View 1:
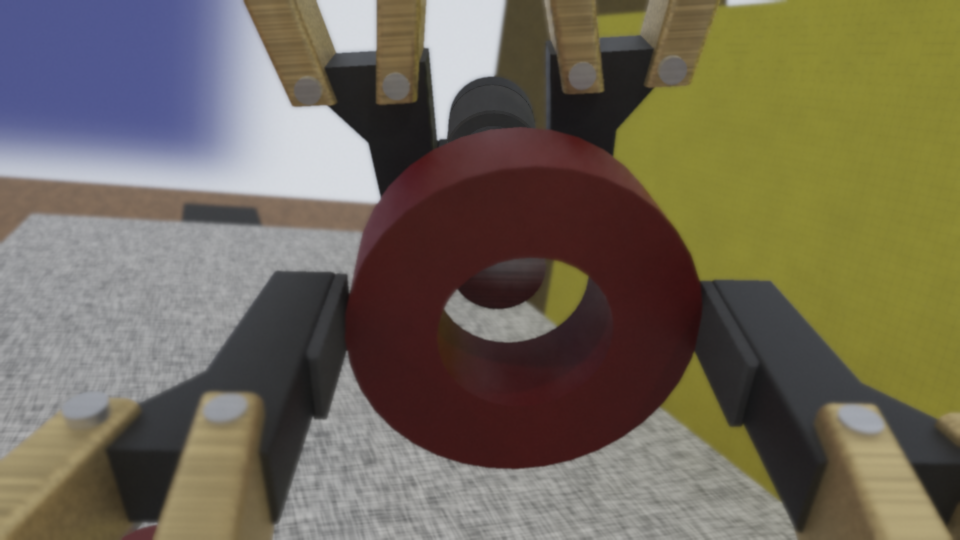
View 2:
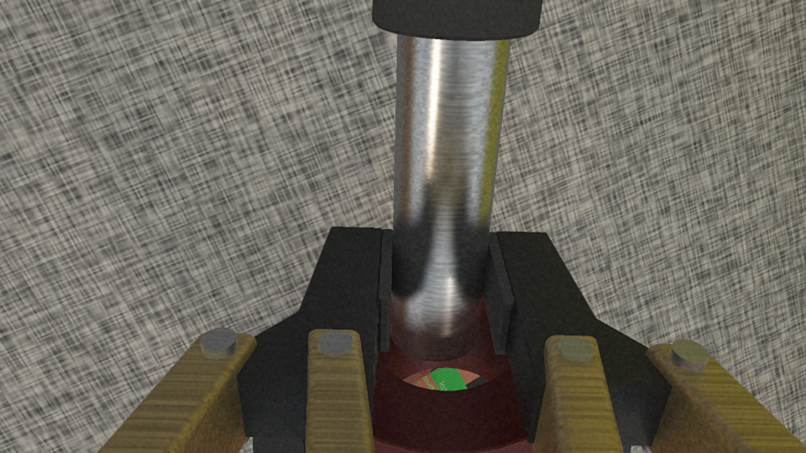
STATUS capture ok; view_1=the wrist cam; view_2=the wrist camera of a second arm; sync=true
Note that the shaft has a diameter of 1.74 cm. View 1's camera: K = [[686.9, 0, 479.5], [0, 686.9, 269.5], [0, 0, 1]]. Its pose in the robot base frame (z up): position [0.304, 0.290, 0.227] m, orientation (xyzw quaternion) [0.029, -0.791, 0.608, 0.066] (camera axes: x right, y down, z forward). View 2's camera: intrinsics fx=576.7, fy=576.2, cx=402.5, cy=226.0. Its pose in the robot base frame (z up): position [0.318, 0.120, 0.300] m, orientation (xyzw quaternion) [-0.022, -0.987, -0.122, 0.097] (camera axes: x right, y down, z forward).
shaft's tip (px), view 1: (498, 269)
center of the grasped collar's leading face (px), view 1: (512, 278)
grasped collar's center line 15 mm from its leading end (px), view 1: (522, 323)
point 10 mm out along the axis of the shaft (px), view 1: (499, 297)
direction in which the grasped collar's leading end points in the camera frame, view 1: [-0.07, -0.47, 0.88]
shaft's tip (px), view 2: (434, 331)
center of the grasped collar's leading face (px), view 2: (445, 342)
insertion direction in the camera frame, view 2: [0.03, -0.88, -0.47]
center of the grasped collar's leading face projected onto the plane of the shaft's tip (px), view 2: (446, 331)
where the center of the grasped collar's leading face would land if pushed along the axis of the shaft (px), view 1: (511, 270)

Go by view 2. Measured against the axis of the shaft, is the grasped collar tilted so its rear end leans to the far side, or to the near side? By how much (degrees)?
near side, 0.2°

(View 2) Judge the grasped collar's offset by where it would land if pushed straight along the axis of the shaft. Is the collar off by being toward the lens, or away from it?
Away from the lens, 0.6 mm.

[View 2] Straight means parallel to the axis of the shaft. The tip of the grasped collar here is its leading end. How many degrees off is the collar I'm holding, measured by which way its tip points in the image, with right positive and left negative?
-3.9°

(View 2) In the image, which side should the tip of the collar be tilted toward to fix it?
Right

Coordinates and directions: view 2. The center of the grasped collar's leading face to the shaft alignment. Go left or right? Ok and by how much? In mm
left, 2.4 mm

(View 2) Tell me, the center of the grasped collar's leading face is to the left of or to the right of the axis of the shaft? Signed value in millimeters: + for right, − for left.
2.4
